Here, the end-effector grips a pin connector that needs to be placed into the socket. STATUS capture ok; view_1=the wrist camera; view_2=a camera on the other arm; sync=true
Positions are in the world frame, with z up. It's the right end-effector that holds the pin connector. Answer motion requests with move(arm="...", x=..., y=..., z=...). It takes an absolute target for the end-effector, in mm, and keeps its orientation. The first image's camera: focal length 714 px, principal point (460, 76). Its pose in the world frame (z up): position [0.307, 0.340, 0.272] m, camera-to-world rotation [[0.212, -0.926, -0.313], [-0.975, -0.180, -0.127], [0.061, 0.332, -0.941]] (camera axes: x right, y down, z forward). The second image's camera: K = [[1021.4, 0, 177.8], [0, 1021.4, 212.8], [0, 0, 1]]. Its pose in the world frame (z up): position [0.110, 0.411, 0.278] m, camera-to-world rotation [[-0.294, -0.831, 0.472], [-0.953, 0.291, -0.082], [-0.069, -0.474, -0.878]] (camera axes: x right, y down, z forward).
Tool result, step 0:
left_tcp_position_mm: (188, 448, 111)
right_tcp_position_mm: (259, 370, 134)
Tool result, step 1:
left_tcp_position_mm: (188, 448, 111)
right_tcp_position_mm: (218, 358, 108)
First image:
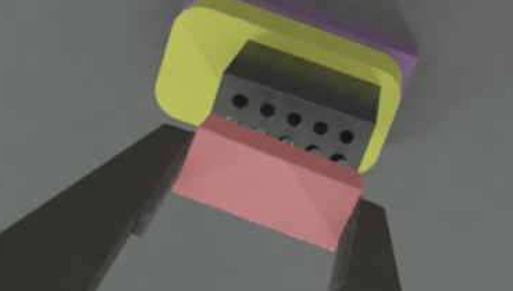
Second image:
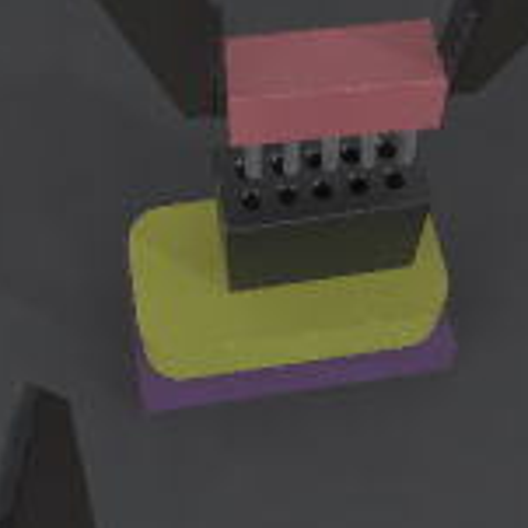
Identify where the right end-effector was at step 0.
(259, 370, 134)
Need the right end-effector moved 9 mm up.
move(arm="right", x=218, y=358, z=117)
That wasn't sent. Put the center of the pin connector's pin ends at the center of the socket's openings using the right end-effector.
move(arm="right", x=220, y=358, z=96)
